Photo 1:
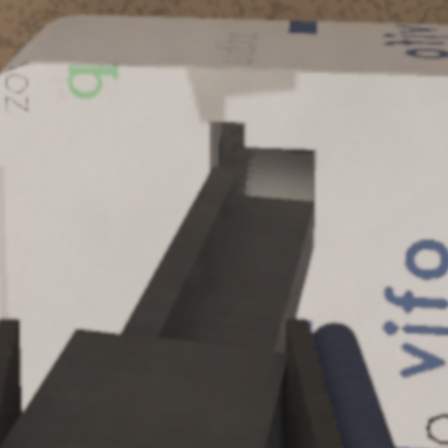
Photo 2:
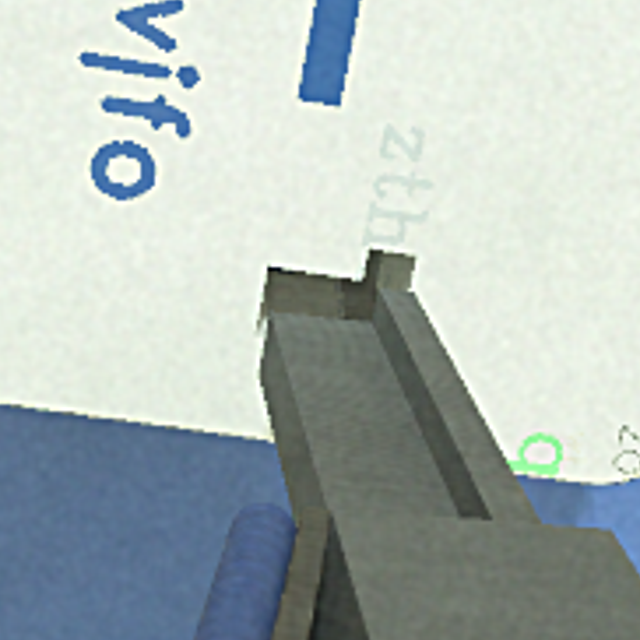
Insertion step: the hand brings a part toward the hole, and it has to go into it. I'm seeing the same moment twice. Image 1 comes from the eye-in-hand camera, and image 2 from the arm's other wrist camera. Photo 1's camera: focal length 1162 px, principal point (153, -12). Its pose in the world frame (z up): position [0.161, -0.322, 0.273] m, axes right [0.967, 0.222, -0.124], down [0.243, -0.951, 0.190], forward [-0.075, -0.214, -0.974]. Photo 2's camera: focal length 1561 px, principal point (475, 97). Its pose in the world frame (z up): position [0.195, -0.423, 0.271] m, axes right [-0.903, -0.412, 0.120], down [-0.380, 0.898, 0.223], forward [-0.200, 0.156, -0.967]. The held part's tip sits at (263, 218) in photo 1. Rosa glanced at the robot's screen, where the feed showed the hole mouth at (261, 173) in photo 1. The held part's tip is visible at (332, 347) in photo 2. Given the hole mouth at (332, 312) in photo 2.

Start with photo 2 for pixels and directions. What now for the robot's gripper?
Swing the part's back end 6 degrees left, pivoting on its leading end. Shift the part 1 mm away from the camera. Then push it straight in.
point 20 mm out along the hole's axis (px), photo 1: (256, 233)
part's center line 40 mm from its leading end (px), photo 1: (198, 389)
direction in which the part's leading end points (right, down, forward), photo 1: [0.24, -0.19, 0.95]
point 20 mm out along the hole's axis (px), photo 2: (340, 396)
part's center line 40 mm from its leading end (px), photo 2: (420, 582)
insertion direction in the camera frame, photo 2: [-0.12, -0.22, 0.97]
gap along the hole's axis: 12 mm
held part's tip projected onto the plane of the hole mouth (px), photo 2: (328, 300)
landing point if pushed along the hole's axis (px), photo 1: (266, 182)
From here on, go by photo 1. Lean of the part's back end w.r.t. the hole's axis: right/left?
left
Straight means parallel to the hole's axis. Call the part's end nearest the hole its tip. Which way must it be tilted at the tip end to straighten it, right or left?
left
